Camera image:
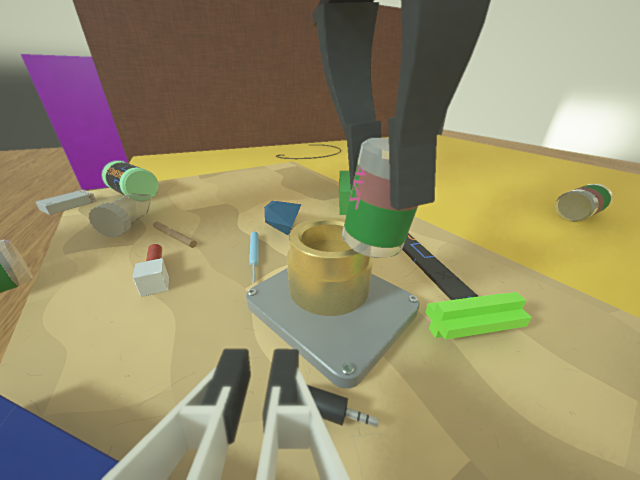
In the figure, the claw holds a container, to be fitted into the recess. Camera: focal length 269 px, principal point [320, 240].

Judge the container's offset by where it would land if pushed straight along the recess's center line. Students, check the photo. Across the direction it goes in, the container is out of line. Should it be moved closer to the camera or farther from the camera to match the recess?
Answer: Farther

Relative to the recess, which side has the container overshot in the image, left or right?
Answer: Right

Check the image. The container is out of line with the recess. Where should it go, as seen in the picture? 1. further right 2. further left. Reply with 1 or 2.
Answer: 2

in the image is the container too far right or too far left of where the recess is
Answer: too far right

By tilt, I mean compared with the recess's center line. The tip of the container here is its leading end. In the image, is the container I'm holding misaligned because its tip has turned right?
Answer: No

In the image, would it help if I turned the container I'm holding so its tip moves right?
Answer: Yes

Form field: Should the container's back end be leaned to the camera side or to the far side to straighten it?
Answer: The back end should be leaned 2° to the far side.

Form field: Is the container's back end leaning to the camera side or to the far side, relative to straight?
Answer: The back end leans 2° to the camera side.

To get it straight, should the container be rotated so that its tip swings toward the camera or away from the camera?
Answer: Toward the camera
